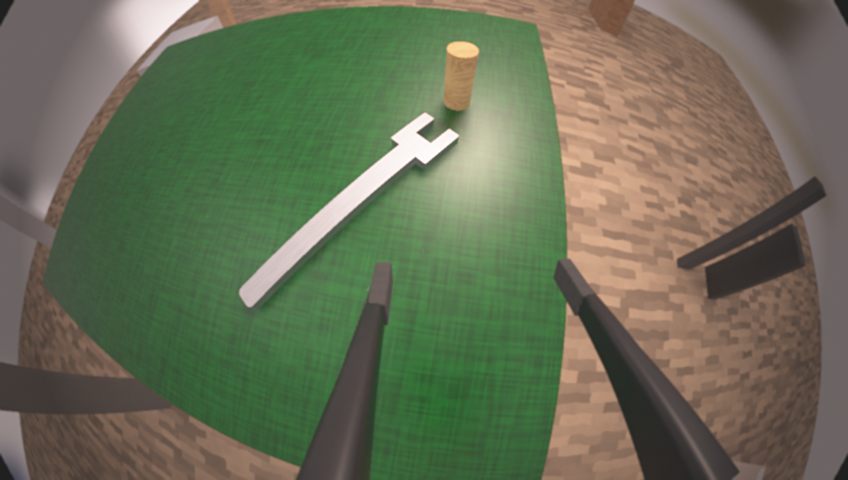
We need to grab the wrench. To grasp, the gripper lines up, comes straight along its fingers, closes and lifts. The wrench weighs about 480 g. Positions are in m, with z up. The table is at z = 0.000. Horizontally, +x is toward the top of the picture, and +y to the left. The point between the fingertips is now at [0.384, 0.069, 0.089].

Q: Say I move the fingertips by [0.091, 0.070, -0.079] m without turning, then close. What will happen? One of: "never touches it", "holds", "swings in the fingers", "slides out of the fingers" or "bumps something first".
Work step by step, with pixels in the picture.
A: Open fingertips: [325, 191] and [418, 188]
Their height above the table: 0.010 m
Way in: clear.
The fingers overlap it by 0.009 m from their tips.
They meet a corner or a slope.
That's too steep for friction to hold.
Answer: slides out of the fingers
